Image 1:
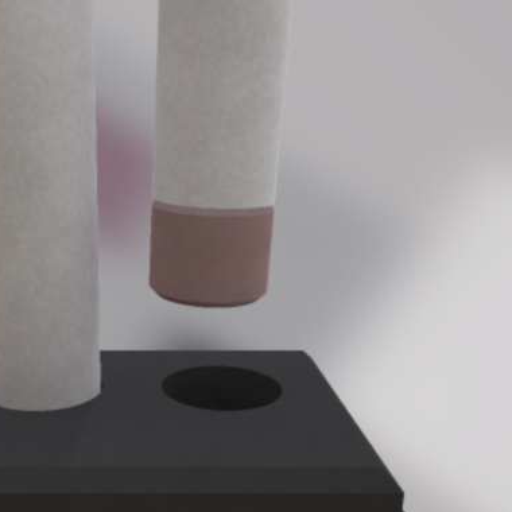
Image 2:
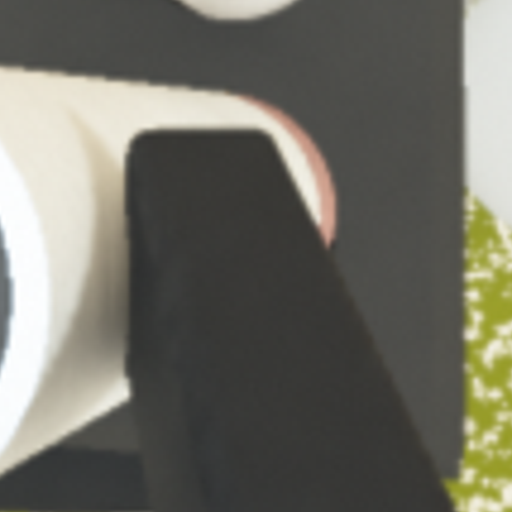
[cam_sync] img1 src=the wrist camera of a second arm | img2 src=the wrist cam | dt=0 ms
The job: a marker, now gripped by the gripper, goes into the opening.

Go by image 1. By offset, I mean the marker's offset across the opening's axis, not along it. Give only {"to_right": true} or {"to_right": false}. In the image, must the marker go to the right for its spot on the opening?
{"to_right": true}

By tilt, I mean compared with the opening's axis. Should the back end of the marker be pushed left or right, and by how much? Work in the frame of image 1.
Left, 2°

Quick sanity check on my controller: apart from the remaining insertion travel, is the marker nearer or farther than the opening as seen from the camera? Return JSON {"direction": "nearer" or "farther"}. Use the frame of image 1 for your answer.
{"direction": "farther"}

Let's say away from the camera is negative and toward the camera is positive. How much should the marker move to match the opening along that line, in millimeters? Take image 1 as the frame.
+1.1 mm

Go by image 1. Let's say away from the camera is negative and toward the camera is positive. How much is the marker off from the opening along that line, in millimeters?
-1.1 mm
